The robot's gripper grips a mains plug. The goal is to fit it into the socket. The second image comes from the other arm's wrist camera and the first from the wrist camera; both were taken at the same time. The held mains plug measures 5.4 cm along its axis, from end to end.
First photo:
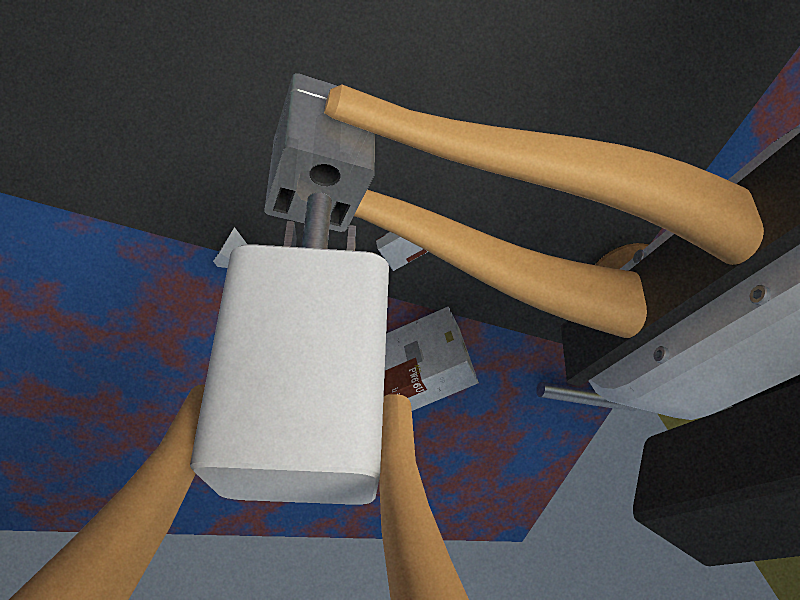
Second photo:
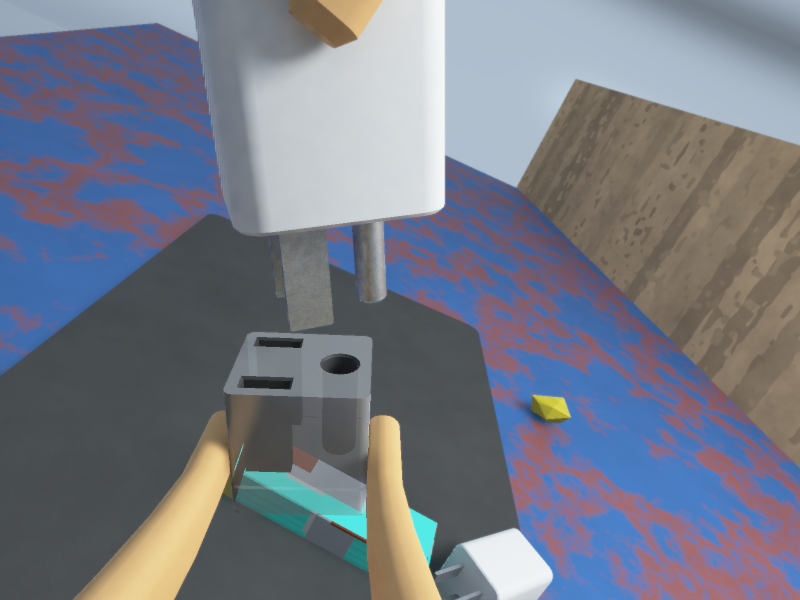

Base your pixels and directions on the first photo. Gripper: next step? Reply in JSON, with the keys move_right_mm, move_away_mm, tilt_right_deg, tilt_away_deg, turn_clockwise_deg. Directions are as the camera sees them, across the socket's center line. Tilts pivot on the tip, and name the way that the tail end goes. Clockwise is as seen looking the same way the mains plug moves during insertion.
{"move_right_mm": -1.1, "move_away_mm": 4.9, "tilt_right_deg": 2, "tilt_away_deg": -5, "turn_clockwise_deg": 18}

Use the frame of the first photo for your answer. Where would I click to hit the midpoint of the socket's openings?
(317, 193)

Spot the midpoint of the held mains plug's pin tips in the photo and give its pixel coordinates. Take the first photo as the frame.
(321, 216)

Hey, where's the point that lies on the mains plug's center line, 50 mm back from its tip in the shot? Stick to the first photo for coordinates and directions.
(294, 462)

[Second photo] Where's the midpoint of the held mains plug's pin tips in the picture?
(335, 304)

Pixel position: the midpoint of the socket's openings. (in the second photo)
(304, 362)

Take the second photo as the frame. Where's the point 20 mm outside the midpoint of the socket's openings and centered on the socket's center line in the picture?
(302, 247)

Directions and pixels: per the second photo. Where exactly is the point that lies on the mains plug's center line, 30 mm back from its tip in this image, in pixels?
(318, 102)

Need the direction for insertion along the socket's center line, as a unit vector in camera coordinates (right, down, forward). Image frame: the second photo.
[-0.06, 0.90, 0.43]

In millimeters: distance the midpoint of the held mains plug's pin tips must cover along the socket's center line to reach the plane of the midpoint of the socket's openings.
10.8 mm

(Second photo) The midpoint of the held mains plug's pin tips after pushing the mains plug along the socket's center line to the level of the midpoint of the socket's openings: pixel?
(335, 363)

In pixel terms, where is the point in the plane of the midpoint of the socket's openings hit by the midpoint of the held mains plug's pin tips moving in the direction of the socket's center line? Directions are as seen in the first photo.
(323, 178)

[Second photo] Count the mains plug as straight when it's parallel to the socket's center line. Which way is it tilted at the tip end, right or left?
right
